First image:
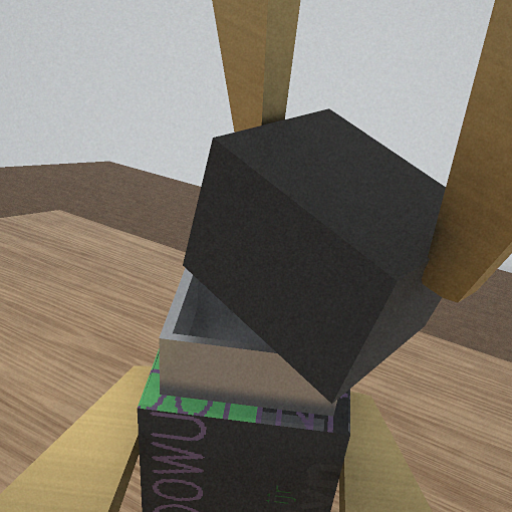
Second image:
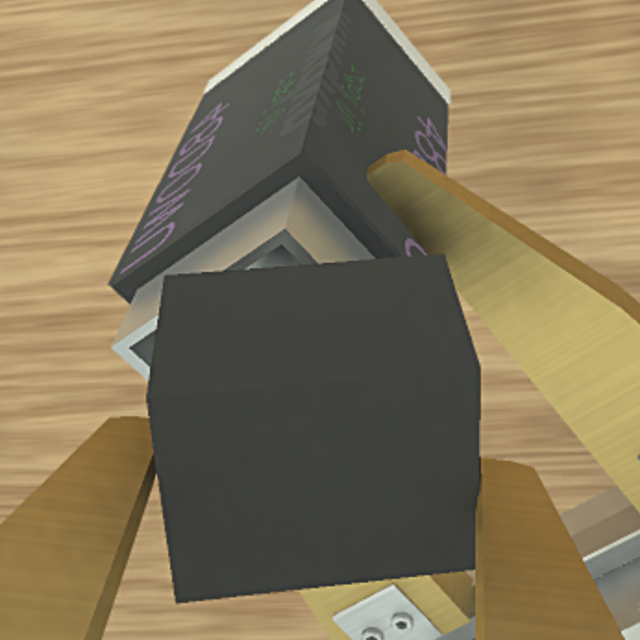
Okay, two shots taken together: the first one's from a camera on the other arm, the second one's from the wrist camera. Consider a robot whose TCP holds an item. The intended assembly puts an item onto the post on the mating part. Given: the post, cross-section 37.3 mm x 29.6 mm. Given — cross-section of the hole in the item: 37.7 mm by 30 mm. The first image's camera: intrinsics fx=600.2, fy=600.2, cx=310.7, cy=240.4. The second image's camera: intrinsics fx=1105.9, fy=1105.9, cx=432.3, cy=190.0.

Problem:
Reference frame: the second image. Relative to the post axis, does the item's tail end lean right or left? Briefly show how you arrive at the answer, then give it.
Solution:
Leading end at (312, 358)
30 mm back along its center line: (323, 487)
If it were straight, that would be at (284, 500)
The difference has a component of 34.3 px right
At about 7.7 px/mm, that's 34.3 / 7.7 = 4.5 mm
Its tail end leans asin(4.5 / 30) = 9° that way, so its leading end points left
Final answer: right

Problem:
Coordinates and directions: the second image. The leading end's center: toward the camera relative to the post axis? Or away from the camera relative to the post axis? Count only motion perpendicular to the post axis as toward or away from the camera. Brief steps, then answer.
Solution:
The second image: leading end at (312, 358), post at (258, 351)
The first image: leading end at (307, 297), post at (261, 302)
Let g be the gap along the axis, d the offset away from the second image's camera, and s the offset to the right in the second image
s ≈ 8.5 mm
In the second image it looks -1.0 mm out along the axis: 0.62 g + 0.78 d - 0.03 s = -1.0
In the first image it looks 1.9 mm out along the axis: 0.76 g - 0.38 d - 0.52 s = 1.9
Solving: g = 5.6 mm, d = -5.4 mm
Final answer: toward

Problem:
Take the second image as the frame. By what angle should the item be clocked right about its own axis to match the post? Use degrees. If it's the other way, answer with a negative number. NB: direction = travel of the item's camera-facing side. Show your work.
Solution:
Across its leading end, its midline runs from (176, 370) to (444, 346)
Matched to the post, that would run from (212, 433) to (416, 279)
So it's rolled about 37° right
Final answer: -37

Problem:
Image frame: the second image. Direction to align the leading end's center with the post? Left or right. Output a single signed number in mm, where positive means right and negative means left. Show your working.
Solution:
Leading end at (312, 358), post at (258, 351)
Gap along the axis ≈ 5.7 mm
Pushed straight on, it lands at (317, 336)
Its miss has a component of 53.4 px right
Scale that way ≈ 6.31 px/mm
Offset = 53.4 / 6.31 = 8.5 mm
Final answer: -8.5

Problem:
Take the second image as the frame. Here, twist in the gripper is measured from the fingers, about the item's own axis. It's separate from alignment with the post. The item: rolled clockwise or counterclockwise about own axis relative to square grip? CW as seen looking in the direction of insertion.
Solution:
counterclockwise

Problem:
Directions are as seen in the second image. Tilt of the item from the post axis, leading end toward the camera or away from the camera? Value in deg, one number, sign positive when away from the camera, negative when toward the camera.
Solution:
6
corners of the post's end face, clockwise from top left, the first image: (190, 252), (345, 273), (345, 362), (158, 338)
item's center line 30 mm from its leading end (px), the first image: (356, 181)
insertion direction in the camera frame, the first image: [-0.13, 0.82, 0.56]
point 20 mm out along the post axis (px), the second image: (235, 436)
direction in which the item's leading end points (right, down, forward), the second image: [-0.14, -0.42, 0.90]
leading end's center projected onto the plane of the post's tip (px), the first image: (303, 318)

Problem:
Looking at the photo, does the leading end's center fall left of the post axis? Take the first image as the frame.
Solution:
no

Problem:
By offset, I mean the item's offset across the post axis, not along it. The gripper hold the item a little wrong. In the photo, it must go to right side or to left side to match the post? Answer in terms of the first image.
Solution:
Left side

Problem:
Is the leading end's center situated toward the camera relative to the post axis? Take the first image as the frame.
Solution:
yes

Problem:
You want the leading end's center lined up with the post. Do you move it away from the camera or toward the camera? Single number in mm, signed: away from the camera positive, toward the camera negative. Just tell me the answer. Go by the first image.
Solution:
3.3
